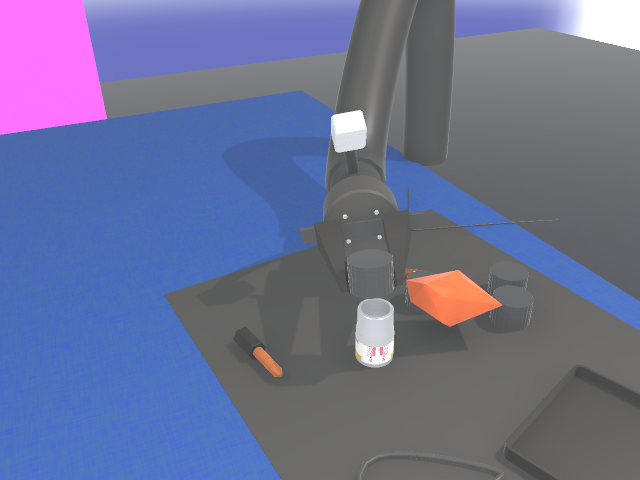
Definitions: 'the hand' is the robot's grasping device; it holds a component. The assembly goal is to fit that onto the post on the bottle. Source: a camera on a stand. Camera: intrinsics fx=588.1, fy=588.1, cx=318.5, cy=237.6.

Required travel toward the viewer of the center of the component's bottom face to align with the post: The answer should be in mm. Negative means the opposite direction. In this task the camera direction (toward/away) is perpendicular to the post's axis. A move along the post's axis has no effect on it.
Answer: -7.2
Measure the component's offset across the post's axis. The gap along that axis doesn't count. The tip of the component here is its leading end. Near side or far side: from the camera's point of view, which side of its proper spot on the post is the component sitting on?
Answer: Near side
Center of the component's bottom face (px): (371, 288)
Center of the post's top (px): (375, 308)
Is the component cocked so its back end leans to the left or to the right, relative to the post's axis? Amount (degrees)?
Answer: 4.3° left
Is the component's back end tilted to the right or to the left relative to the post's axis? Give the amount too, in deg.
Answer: 4.3° left
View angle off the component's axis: 62.1°
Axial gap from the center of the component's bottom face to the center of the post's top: 27.4 mm
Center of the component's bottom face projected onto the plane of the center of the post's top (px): (370, 312)
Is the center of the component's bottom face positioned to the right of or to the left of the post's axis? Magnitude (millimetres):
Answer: 4.5 mm left
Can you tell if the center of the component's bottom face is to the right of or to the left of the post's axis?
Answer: Left
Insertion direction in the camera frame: [0.02, 0.87, 0.50]
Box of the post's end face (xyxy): [358, 297, 393, 318]
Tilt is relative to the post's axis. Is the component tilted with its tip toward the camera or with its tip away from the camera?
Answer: It's tilted 6.6° with its tip toward the camera.
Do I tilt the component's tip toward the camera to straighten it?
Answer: No.
